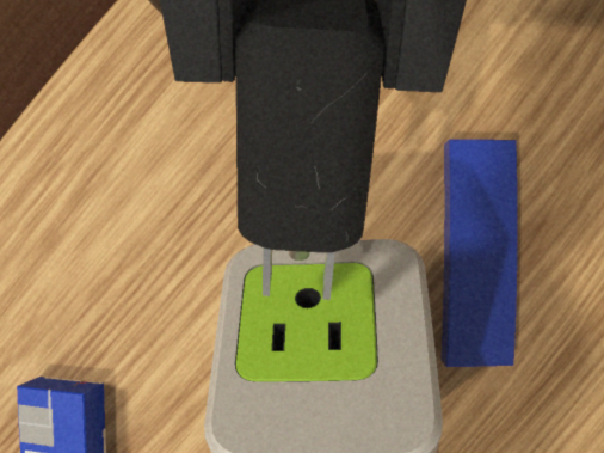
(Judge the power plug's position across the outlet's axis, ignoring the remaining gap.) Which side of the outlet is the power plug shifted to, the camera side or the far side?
The far side, 3 mm.
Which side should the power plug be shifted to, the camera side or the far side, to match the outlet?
The camera side, 3 mm.
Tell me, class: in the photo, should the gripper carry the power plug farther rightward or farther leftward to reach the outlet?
It should carry it farther rightward.
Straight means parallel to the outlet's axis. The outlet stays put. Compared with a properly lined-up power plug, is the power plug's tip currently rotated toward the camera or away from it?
The tip is rotated 7.7° toward the camera.
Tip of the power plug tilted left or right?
Left
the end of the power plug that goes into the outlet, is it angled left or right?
left
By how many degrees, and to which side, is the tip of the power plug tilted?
7.2° to the left
